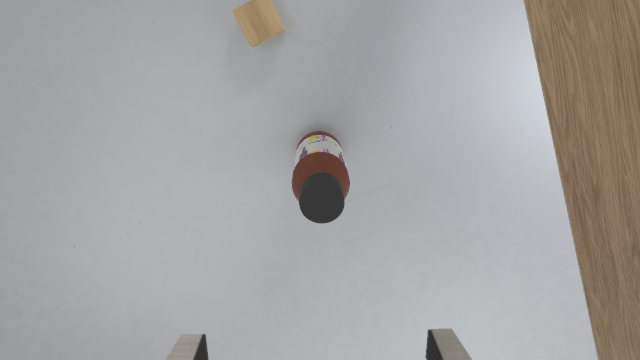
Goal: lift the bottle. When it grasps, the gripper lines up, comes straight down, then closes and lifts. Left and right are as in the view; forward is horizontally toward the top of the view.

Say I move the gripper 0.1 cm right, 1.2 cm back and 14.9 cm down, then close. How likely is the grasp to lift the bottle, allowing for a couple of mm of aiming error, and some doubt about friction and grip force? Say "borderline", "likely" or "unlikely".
likely
